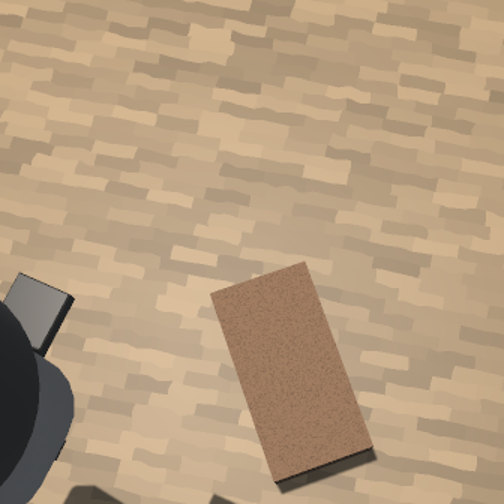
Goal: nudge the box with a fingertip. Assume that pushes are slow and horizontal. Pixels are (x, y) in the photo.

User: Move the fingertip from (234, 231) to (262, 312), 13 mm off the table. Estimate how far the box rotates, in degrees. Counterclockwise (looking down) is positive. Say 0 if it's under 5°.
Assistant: 0
